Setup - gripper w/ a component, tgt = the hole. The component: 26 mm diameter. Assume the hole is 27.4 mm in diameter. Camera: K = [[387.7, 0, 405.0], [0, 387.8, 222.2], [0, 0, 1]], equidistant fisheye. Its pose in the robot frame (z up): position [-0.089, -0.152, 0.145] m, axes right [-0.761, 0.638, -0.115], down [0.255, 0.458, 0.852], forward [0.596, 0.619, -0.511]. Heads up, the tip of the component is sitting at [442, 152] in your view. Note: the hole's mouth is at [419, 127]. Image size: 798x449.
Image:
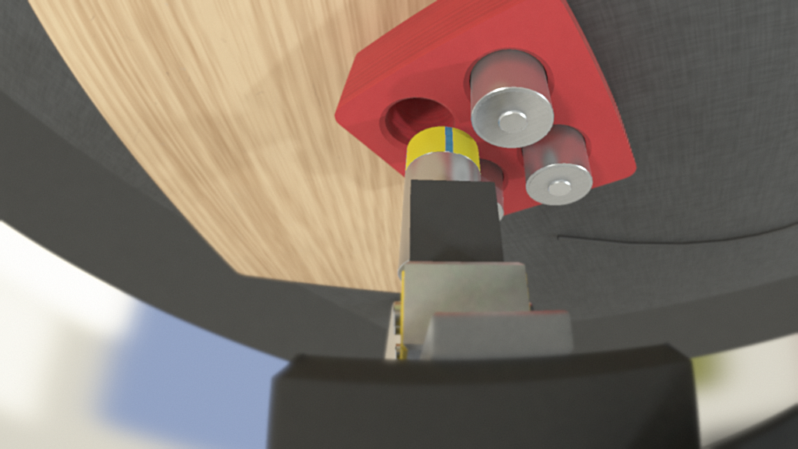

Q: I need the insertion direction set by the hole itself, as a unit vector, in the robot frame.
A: [0.00, 0.00, -1.00]
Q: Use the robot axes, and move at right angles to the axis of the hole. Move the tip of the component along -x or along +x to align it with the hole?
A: +x
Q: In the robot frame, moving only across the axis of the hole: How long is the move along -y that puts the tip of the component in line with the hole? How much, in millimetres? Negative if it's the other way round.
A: 6
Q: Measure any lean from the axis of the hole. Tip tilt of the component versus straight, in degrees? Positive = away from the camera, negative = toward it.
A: +4°
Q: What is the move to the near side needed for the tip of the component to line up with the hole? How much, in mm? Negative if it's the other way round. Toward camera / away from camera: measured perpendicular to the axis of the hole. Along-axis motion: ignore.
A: 0
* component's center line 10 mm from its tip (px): [442, 172]
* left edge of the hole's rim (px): [384, 124]
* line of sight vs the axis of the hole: 45 degrees
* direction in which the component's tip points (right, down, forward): [0.06, -0.82, 0.57]
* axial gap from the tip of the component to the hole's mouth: 12 mm
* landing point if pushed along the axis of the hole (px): [444, 130]
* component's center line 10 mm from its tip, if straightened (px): [440, 173]
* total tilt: 5 degrees
